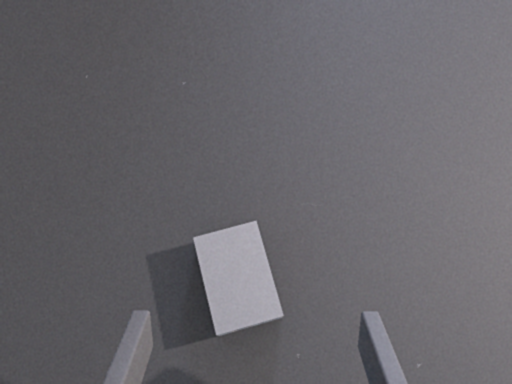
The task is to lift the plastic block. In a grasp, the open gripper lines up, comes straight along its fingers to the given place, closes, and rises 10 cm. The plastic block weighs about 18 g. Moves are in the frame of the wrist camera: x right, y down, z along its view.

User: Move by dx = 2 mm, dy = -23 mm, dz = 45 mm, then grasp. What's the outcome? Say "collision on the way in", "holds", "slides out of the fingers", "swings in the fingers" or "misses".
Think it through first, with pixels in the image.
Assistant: Open fingertips: [178, 249] and [341, 250]
Their height above the table: 11 mm
Way in: clear.
The fingers overlap it by 13 mm from their tips.
Width at the pads: 29 mm
Once gripped, the pads press on it head-on.
Weight: about 18 g
Center of mass: [237, 278]
The pads can hold that.
Answer: holds
